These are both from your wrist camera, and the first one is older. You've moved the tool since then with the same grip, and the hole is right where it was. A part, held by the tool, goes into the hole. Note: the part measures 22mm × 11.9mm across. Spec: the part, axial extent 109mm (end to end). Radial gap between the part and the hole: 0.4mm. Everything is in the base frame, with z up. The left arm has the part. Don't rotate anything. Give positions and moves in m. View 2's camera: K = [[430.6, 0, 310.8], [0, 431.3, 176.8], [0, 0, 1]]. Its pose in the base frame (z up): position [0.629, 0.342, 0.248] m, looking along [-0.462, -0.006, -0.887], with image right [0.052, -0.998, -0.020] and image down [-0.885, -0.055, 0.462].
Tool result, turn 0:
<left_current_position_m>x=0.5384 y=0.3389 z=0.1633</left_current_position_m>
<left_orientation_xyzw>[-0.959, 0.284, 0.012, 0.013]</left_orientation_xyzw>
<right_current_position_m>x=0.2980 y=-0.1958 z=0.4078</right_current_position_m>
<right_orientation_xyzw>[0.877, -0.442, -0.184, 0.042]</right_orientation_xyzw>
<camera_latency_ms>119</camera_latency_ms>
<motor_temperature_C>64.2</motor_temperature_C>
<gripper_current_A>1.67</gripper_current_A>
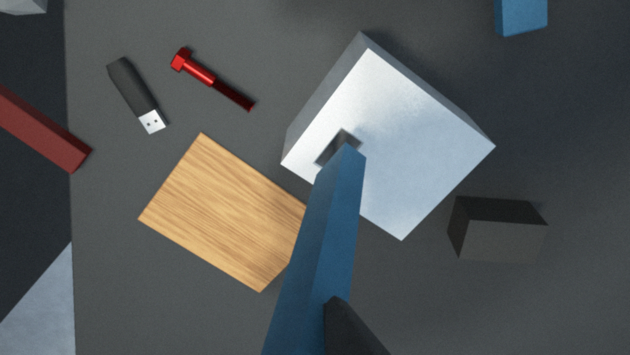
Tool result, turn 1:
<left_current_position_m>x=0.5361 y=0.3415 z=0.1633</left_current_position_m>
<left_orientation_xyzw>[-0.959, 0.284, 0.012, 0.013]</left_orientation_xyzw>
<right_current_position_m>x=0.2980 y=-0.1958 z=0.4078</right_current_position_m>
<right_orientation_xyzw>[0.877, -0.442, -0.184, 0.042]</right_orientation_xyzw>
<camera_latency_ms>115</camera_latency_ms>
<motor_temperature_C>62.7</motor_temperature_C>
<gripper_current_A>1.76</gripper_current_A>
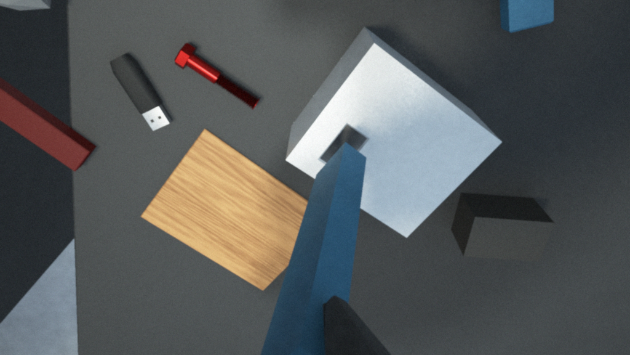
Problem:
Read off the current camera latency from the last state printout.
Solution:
115 ms
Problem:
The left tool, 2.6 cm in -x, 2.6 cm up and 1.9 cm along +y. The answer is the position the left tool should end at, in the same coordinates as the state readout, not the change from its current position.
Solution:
x=0.5101 y=0.3605 z=0.1893
